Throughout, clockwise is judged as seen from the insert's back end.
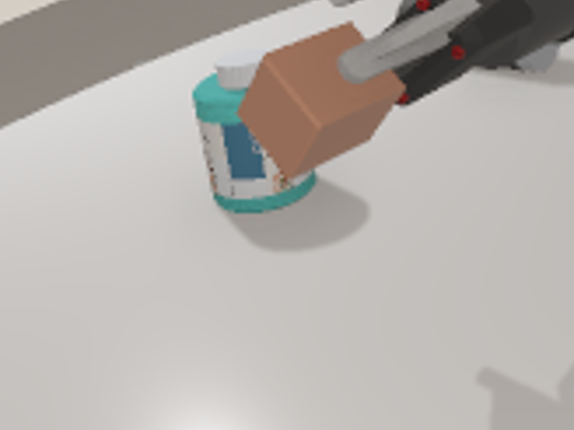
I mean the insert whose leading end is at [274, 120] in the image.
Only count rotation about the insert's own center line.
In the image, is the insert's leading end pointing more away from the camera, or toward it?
toward
